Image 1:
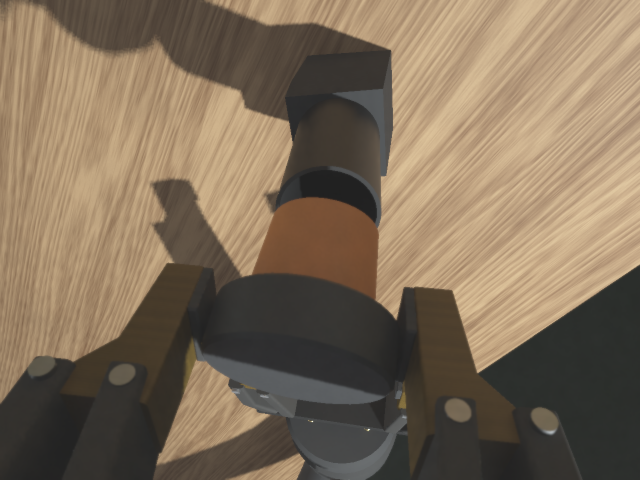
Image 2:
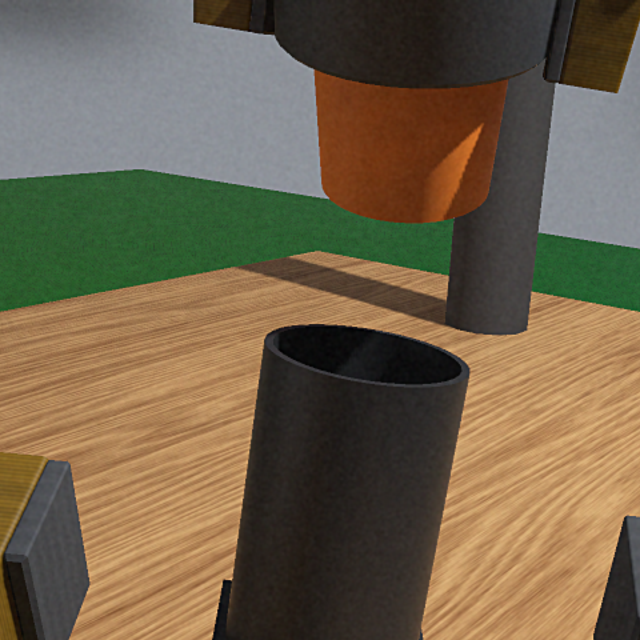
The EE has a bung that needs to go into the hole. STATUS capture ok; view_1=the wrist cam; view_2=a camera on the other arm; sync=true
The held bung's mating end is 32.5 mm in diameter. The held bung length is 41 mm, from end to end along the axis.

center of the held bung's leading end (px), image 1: (325, 231)
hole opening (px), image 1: (328, 212)
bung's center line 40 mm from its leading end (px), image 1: (296, 372)
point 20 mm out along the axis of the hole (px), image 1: (323, 249)
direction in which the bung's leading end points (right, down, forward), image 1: [0.17, -0.83, 0.53]
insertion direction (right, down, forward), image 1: [0.09, -0.61, 0.79]
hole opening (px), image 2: (367, 353)
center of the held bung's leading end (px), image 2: (405, 184)
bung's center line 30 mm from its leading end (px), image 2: (414, 14)
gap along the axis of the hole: 28.4 mm
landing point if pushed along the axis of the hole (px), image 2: (379, 336)
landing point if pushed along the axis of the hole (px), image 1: (332, 179)

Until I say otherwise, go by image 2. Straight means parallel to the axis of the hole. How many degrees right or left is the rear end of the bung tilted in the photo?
6° left.

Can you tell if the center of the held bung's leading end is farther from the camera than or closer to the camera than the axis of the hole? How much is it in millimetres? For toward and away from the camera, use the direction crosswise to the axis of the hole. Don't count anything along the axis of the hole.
farther, 13.3 mm

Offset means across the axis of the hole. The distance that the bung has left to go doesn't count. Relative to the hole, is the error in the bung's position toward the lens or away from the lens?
Away from the lens

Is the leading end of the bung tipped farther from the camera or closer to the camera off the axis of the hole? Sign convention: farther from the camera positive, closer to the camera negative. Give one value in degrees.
19

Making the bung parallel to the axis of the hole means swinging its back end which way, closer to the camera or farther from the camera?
farther
